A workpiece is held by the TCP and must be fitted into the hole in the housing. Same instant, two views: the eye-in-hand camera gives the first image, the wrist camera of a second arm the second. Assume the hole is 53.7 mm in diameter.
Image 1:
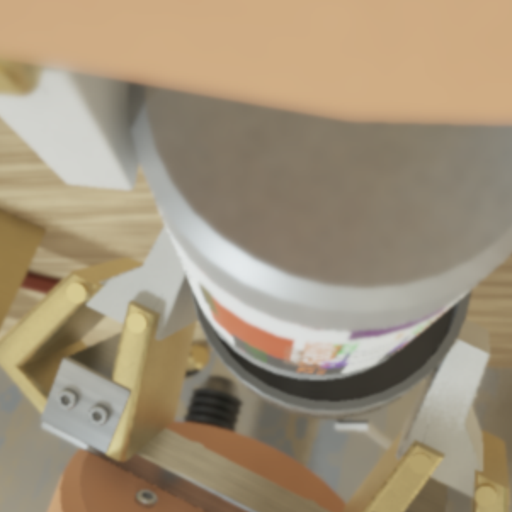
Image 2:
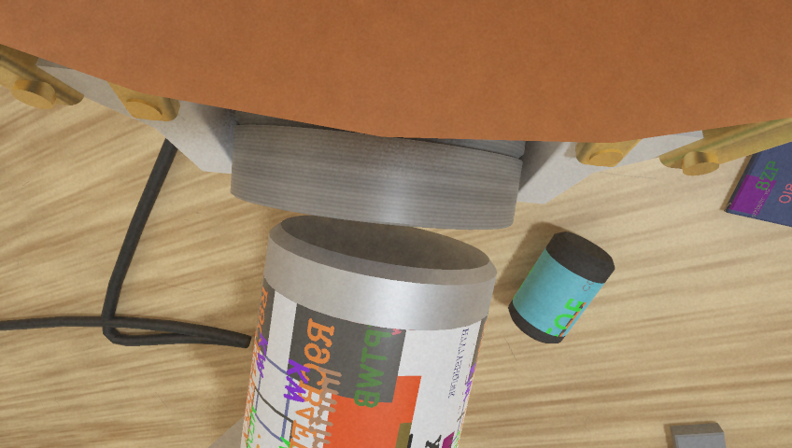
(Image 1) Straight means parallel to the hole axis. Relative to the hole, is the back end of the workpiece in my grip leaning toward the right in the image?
Yes
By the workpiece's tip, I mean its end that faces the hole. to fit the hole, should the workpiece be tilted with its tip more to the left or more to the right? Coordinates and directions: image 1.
right
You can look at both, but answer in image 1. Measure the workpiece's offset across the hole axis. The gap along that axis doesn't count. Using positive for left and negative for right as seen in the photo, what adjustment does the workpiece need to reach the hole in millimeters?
-3.3 mm
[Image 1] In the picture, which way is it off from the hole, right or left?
left
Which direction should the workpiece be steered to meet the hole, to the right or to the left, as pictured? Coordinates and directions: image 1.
It should be steered to the right.
